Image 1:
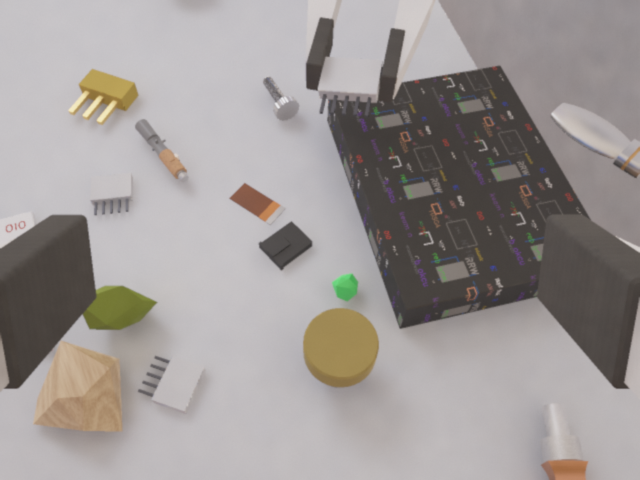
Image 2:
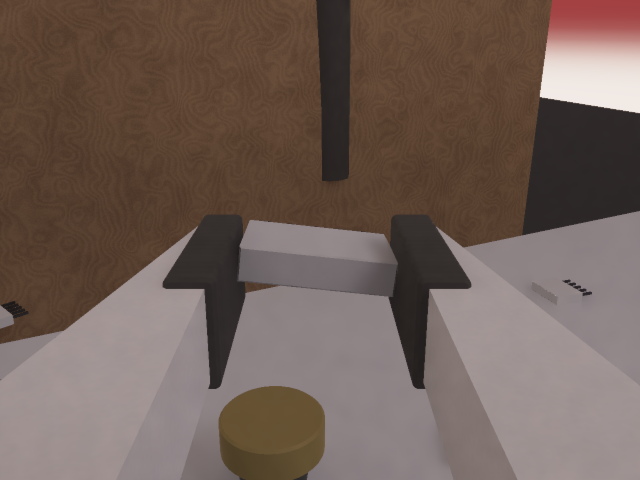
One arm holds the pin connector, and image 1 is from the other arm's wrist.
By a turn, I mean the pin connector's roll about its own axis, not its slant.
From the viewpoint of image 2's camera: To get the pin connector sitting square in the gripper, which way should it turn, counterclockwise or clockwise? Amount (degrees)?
7° counterclockwise
